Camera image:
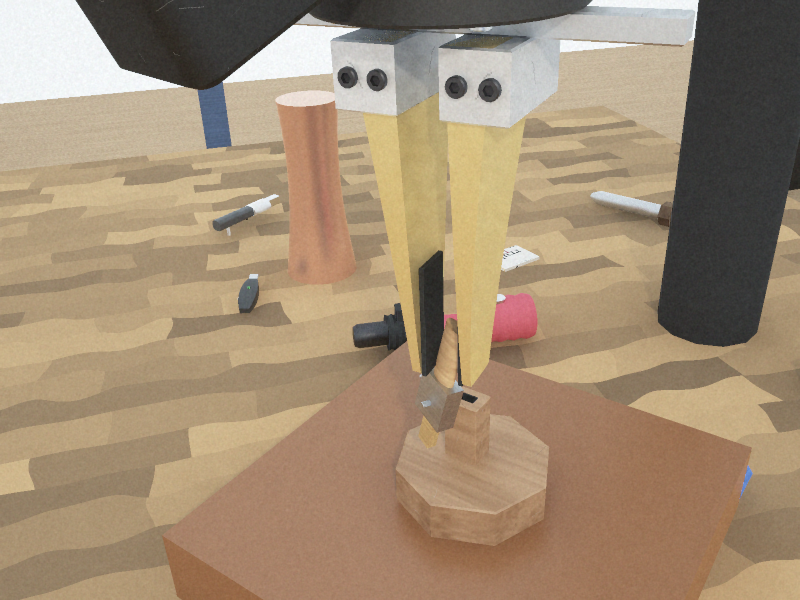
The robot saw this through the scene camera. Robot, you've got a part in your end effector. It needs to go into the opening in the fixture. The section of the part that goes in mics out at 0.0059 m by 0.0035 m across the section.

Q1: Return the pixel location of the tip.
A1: [426, 441]
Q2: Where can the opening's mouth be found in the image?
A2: [467, 397]
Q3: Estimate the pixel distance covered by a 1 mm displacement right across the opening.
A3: 2.8
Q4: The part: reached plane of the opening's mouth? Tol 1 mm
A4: yes
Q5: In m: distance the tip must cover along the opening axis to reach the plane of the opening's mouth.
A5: 0.0009 m
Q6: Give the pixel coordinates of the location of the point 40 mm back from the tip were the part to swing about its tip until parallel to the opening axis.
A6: [424, 336]
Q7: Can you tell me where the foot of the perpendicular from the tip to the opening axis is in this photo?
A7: [467, 395]
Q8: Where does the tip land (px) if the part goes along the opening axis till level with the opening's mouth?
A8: [426, 443]
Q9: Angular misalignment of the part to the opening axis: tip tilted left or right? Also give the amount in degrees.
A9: left, 11.5°
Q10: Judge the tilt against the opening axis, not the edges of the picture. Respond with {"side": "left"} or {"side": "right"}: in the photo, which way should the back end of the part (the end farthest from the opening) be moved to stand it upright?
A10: {"side": "left"}
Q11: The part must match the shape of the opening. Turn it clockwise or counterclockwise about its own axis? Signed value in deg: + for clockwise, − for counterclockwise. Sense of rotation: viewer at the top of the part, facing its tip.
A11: -24.6
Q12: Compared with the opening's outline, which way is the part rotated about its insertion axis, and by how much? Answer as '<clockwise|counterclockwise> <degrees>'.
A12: clockwise 24.6
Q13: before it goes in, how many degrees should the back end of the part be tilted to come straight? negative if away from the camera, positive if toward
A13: -7.1°
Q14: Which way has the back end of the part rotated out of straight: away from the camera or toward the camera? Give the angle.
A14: Toward the camera, 7.1°
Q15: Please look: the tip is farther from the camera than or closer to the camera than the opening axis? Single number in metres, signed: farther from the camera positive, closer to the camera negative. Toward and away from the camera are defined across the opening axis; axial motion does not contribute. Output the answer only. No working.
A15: -0.0250
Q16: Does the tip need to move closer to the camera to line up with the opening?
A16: no
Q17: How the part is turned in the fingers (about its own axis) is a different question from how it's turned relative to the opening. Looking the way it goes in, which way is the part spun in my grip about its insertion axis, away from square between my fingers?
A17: Clockwise
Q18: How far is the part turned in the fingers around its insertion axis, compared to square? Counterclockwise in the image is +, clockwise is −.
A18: -31.6°
